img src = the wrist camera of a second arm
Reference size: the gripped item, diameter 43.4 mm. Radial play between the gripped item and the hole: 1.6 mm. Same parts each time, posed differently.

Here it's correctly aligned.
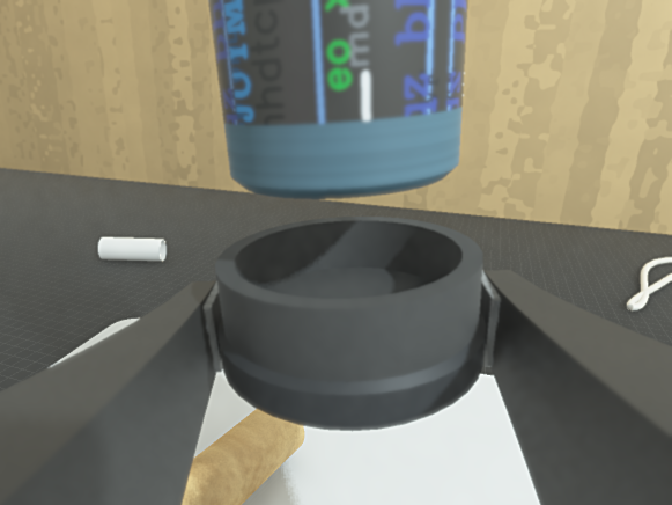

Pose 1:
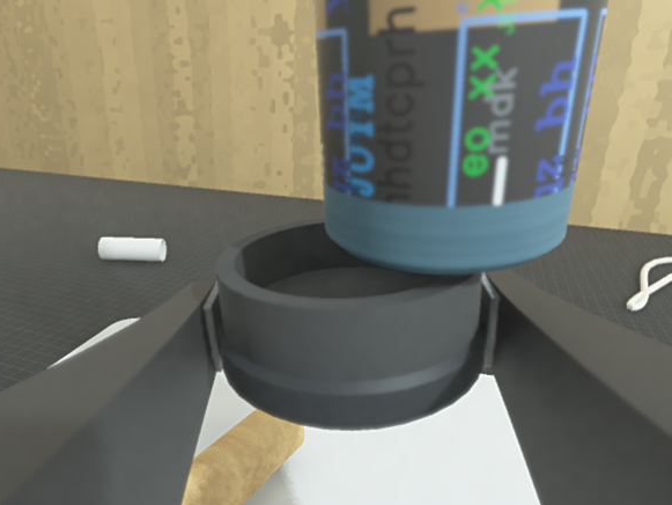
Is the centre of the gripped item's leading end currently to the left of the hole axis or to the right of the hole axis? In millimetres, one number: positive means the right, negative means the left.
18
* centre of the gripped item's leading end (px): (437, 229)
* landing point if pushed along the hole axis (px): (436, 255)
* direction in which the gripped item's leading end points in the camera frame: [0.07, 0.90, 0.44]
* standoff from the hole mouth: 5 mm

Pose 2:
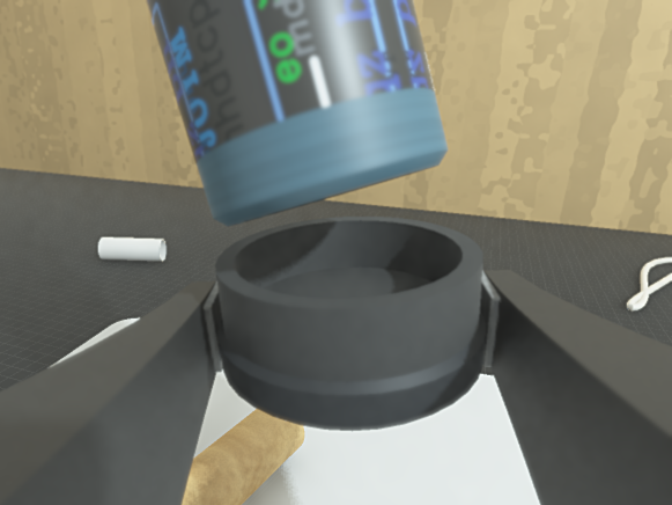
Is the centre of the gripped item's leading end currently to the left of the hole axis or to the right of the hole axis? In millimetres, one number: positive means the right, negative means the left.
-2
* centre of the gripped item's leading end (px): (330, 196)
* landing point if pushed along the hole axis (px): (334, 264)
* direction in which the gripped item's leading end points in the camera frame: [0.28, 0.95, 0.14]
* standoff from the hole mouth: 13 mm

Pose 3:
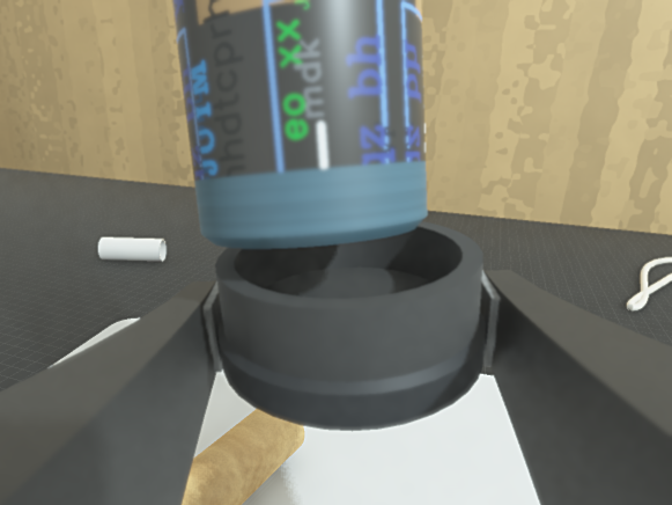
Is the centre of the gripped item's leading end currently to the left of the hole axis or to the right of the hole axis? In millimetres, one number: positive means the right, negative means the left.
-6
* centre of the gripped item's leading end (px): (313, 232)
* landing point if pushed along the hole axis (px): (315, 259)
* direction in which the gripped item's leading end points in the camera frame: [0.08, 0.98, 0.20]
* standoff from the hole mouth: 6 mm
